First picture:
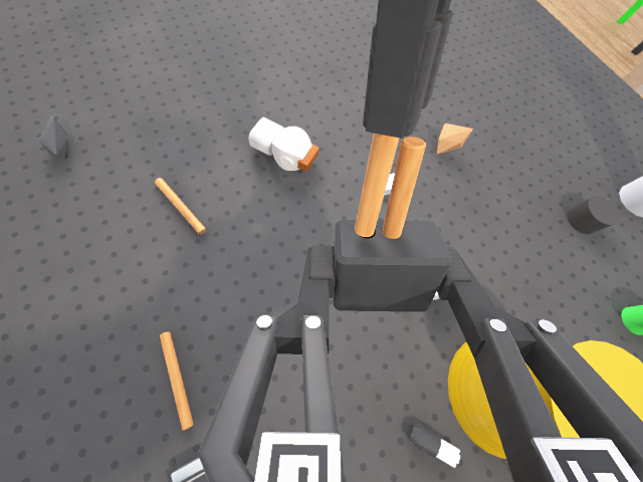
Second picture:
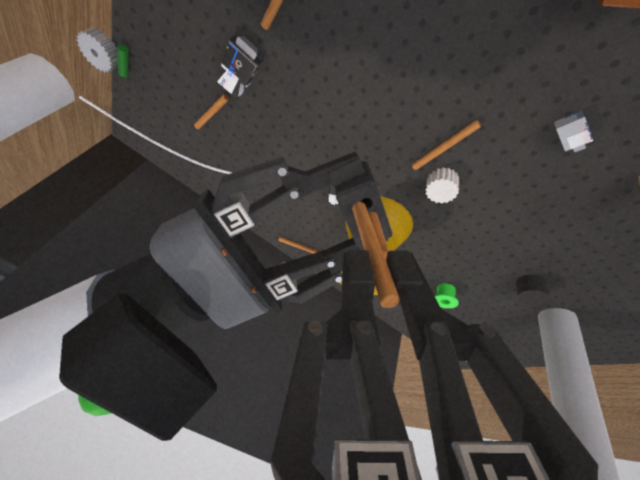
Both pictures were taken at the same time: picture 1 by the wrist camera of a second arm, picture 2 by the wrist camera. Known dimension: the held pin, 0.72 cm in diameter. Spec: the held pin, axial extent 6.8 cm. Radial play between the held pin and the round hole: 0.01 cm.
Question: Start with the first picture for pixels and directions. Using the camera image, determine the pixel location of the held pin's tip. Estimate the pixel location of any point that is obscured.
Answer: (363, 231)
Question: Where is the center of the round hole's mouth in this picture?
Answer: (366, 231)
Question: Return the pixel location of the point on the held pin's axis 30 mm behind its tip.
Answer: (381, 154)
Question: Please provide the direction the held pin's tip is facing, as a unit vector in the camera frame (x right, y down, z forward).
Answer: [-0.08, 0.73, 0.67]
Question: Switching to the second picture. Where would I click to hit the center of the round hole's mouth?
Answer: (366, 203)
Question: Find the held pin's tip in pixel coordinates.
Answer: (358, 207)
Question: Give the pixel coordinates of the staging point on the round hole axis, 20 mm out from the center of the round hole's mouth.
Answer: (371, 222)
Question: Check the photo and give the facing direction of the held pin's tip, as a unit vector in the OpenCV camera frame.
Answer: [-0.06, -0.61, 0.79]
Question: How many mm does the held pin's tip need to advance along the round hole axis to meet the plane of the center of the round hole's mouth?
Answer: 4.1 mm
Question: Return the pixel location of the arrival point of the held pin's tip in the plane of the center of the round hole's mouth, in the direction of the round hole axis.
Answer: (358, 203)
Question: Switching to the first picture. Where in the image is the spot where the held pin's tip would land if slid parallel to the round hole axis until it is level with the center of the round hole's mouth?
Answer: (362, 239)
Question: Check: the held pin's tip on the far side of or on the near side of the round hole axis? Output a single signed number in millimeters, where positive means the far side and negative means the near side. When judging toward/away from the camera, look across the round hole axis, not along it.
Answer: -4.6
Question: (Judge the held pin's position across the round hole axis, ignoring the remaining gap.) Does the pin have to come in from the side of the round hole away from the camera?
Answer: No
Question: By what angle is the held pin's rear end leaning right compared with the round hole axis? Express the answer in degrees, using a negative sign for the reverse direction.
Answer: +4
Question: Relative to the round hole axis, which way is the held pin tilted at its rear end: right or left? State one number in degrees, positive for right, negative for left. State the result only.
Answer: +4
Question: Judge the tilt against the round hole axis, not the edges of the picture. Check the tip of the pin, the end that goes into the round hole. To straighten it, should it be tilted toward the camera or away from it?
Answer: Away from it
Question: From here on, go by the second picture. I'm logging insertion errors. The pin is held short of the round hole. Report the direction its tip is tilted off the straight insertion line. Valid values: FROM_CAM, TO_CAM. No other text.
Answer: TO_CAM
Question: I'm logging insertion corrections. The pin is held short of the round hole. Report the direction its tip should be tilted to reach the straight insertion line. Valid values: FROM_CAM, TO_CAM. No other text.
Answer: FROM_CAM
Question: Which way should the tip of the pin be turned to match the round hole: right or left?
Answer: Right
